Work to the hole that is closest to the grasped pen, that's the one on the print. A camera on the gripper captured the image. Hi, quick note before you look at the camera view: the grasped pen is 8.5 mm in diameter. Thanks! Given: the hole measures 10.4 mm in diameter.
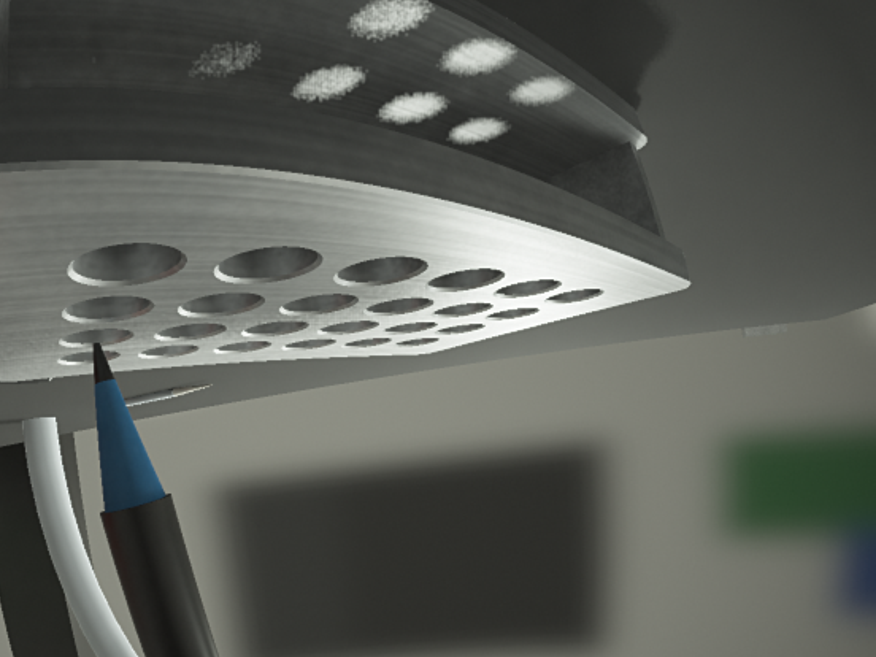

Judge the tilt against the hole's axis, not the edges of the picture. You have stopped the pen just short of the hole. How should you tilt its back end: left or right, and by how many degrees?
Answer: Left, 7°
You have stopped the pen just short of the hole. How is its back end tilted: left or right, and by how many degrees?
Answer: Right, 7°
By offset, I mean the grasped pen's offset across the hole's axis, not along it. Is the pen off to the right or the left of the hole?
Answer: It's off to the left.
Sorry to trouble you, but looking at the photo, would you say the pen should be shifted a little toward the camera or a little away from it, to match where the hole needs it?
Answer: away
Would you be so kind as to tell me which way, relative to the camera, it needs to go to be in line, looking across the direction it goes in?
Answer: Away from the camera
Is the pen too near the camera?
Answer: Yes
